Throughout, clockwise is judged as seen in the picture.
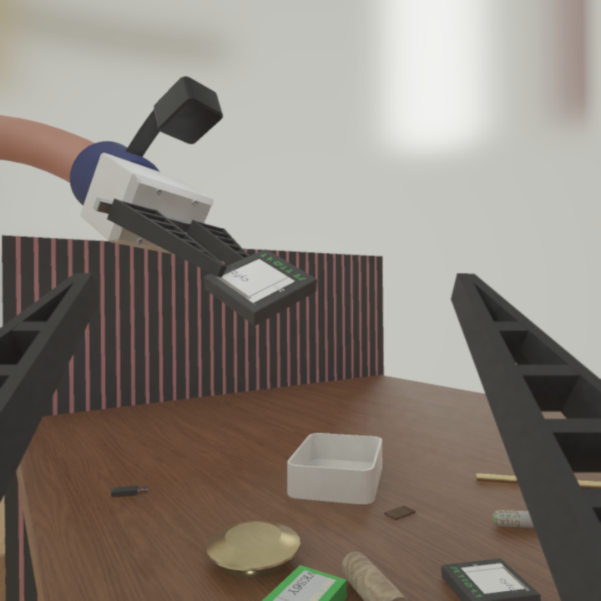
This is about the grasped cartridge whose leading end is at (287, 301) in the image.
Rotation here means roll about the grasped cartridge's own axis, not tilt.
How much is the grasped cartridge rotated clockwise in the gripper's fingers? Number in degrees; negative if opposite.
-31

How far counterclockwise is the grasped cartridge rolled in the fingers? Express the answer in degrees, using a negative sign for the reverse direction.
31
